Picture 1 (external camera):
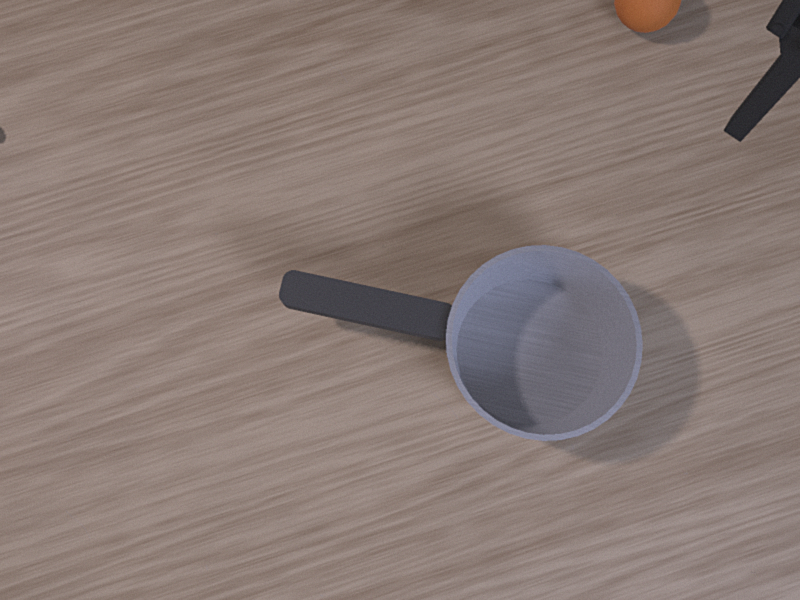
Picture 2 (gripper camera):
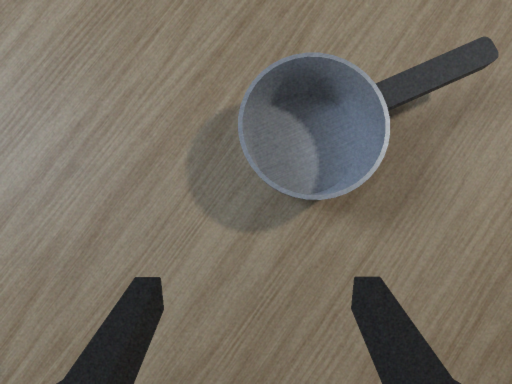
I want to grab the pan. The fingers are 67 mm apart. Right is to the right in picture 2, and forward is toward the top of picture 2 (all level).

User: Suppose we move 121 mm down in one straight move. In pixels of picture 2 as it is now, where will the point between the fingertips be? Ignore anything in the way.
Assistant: (257, 264)

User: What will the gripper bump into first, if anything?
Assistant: Nothing

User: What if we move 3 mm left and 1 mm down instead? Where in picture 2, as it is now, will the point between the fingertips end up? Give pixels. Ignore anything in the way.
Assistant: (250, 293)

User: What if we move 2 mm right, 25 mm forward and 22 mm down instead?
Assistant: (260, 224)
